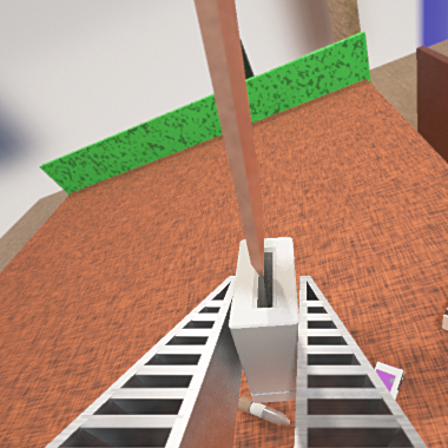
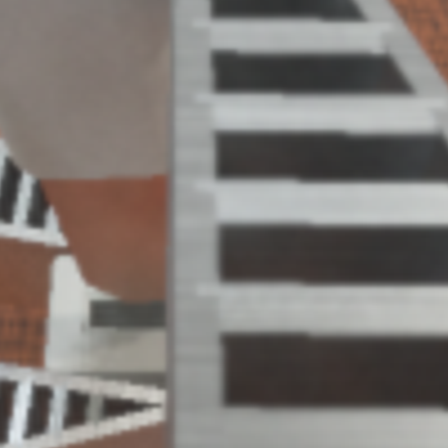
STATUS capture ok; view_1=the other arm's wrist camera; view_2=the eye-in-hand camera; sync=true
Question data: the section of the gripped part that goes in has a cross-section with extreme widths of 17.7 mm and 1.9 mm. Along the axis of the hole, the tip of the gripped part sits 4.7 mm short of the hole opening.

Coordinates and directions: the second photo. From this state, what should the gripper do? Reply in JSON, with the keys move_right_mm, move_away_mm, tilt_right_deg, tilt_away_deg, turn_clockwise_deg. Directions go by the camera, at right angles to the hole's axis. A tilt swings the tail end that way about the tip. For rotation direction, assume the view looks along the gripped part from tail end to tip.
{"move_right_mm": 0.0, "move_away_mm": -0.3, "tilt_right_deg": 7, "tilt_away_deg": 0, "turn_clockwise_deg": 0}
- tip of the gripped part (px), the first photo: (261, 259)
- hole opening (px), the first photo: (265, 274)
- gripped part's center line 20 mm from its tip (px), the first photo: (248, 178)
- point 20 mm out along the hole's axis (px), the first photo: (254, 196)
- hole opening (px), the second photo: (163, 312)
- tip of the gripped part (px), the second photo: (163, 296)
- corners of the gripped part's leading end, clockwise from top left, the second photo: (125, 294), (201, 291), (201, 299), (125, 302)
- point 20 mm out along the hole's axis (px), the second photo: (165, 252)
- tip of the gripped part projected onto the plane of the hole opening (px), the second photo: (163, 309)
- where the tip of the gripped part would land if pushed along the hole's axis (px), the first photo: (264, 274)
